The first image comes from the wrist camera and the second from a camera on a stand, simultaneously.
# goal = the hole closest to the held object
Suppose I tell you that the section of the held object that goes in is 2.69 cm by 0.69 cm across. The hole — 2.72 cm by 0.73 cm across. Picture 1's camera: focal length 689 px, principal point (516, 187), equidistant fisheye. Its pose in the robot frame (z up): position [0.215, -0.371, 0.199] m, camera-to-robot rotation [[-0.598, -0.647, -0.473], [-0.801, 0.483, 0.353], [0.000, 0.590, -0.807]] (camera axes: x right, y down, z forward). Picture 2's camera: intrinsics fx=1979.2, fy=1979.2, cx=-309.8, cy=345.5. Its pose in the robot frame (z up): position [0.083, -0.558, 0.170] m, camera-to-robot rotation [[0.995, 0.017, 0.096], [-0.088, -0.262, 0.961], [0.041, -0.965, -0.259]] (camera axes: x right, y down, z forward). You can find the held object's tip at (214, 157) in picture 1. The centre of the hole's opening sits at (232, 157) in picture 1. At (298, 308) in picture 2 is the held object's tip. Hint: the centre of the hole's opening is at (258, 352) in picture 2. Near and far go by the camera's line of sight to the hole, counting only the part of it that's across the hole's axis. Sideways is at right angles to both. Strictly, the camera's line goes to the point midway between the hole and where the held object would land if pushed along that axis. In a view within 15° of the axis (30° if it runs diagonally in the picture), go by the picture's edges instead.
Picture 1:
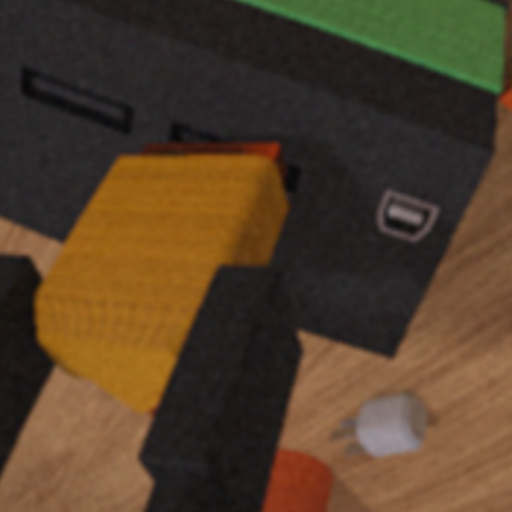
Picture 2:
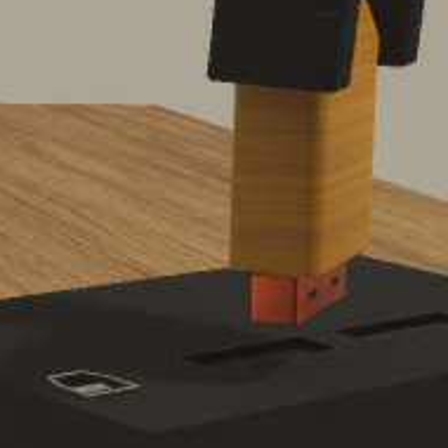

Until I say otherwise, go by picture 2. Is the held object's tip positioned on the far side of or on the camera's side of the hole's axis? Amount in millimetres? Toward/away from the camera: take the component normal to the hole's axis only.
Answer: 1.6 mm to the camera's side
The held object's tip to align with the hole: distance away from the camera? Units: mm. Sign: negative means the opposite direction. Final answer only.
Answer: 1.6
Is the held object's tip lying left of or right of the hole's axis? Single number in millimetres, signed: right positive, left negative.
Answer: 4.8
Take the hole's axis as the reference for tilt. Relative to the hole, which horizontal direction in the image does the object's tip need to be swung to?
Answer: Left
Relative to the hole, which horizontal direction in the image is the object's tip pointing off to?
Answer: Right
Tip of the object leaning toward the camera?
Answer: Yes
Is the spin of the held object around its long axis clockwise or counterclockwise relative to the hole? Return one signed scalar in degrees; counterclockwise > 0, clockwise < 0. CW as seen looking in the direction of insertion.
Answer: 23.6
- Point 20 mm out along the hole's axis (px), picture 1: (194, 225)
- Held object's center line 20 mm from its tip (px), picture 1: (172, 239)
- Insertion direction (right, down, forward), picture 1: [0.00, -0.59, 0.81]
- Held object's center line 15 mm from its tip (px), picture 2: (302, 204)
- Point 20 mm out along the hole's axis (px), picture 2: (274, 218)
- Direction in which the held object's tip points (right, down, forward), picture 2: [0.02, 0.98, 0.20]
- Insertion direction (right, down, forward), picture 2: [-0.04, 0.97, 0.26]
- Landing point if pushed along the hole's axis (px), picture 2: (292, 359)
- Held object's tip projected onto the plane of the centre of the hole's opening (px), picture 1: (228, 134)
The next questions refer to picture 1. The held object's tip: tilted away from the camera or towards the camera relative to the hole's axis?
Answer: Towards
